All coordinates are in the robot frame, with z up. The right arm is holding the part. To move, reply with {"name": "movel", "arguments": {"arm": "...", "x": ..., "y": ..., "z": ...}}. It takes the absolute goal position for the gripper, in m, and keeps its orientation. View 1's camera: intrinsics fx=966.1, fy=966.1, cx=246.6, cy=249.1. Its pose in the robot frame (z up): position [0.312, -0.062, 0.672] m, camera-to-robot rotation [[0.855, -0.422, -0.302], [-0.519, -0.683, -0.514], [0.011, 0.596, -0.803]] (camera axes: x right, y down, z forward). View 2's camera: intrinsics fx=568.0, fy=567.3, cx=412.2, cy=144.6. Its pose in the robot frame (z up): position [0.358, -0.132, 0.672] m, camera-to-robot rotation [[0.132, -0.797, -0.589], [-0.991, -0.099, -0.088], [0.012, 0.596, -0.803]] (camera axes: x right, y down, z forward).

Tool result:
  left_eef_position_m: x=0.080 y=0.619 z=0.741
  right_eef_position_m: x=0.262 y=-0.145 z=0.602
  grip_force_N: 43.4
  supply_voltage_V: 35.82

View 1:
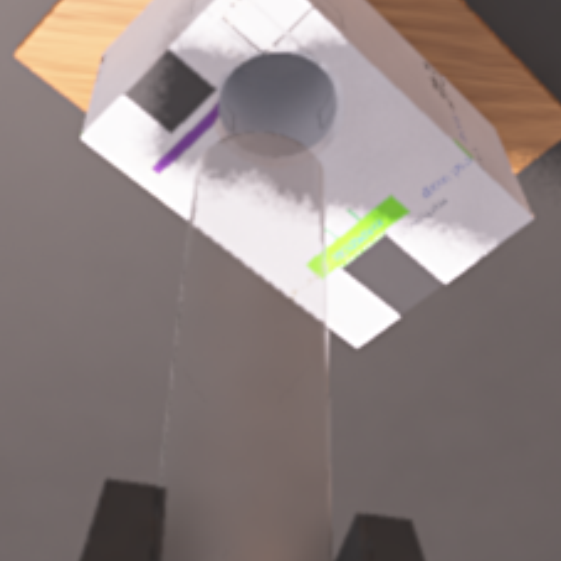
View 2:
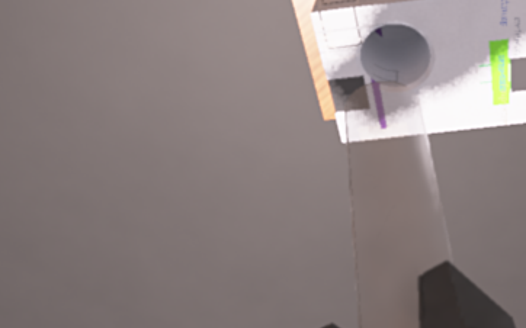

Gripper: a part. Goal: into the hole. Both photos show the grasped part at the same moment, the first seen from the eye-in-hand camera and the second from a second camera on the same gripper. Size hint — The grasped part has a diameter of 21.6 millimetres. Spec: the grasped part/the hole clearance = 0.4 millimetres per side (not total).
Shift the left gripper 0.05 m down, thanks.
{"name": "movel", "arguments": {"arm": "left", "x": 0.080, "y": 0.619, "z": 0.691}}
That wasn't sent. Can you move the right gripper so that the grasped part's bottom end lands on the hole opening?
{"name": "movel", "arguments": {"arm": "right", "x": 0.265, "y": -0.148, "z": 0.577}}
